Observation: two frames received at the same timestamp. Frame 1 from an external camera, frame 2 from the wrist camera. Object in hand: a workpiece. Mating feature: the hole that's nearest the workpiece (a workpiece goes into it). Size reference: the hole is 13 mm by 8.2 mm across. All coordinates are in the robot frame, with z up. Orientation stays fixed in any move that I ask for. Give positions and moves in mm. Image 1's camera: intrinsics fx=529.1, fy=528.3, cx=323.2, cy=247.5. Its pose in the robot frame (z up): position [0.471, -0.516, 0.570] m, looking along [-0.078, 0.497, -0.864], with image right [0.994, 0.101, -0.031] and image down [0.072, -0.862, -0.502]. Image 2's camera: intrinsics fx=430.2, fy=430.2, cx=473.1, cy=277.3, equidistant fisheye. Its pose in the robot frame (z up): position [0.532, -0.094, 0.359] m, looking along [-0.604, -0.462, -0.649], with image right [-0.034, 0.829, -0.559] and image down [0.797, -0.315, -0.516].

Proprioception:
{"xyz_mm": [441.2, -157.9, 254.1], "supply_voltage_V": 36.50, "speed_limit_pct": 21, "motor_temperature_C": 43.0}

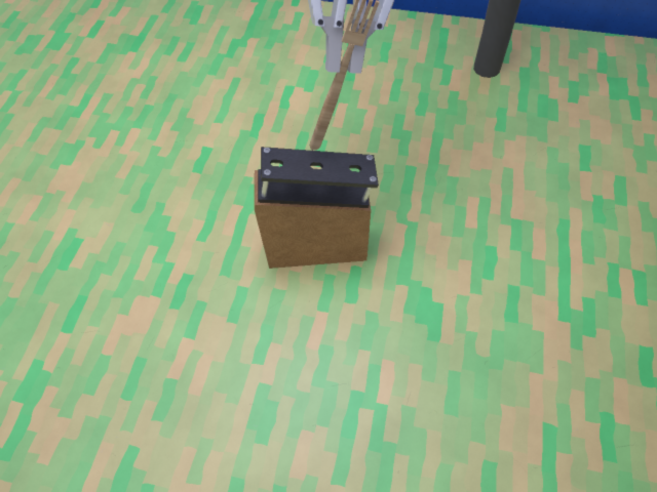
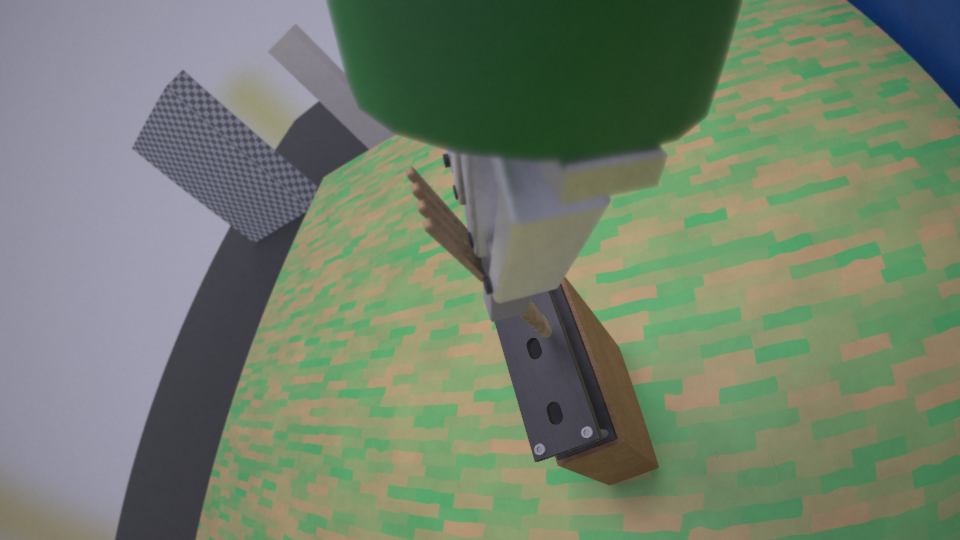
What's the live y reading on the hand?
-157.9
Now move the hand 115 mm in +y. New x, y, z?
[441.2, -42.9, 254.1]
